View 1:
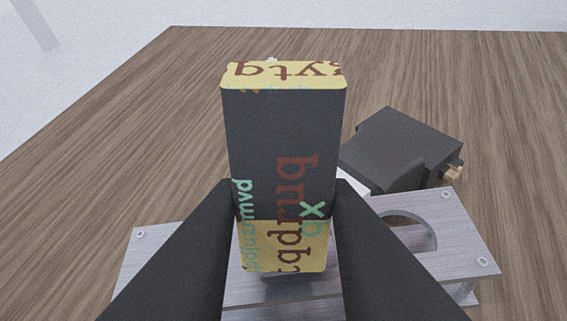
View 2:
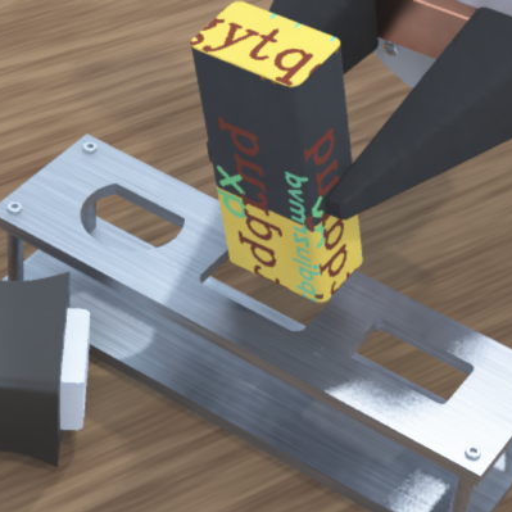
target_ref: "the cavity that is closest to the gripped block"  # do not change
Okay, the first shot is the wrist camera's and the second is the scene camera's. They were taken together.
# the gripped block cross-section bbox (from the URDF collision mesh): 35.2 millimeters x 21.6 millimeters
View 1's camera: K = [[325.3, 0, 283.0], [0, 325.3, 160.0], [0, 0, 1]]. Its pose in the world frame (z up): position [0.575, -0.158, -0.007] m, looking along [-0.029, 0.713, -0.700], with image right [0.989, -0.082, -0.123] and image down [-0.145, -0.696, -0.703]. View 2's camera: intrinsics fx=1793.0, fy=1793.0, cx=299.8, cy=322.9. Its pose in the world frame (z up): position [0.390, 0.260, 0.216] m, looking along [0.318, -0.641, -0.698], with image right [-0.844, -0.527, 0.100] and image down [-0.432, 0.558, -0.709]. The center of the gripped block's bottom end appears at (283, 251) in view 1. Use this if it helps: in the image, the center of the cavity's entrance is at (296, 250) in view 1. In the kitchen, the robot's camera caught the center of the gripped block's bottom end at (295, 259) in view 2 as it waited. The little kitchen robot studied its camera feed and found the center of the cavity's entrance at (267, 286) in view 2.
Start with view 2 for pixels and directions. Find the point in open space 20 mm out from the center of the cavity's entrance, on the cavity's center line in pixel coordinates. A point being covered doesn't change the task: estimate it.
(273, 235)

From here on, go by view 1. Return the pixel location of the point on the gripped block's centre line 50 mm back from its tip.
(283, 158)

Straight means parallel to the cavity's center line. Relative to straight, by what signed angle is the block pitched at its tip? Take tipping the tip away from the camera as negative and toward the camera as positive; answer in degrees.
+8°

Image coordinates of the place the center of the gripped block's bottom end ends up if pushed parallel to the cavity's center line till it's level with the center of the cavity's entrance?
(286, 262)

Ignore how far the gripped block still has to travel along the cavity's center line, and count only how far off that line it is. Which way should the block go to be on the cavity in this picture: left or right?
right

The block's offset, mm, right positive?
-5.8 mm

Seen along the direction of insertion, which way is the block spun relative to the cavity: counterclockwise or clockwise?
It's spun clockwise.

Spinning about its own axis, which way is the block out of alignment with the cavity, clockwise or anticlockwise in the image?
It's out clockwise.

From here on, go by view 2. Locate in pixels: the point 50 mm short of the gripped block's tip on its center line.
(277, 131)

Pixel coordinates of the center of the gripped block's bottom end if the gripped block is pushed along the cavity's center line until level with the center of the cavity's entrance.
(292, 283)

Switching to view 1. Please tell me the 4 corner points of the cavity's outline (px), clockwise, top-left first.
(258, 234), (330, 225), (339, 268), (258, 278)

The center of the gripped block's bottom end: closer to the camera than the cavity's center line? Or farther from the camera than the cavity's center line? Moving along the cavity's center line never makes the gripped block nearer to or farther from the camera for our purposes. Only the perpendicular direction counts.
Closer

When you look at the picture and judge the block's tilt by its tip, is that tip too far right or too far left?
The tip is too far left.

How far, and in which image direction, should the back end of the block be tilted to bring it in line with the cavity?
9° to the left

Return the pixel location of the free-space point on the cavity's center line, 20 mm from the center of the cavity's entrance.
(291, 226)

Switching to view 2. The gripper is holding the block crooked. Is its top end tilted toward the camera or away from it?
toward

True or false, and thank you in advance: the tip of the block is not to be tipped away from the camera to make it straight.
True
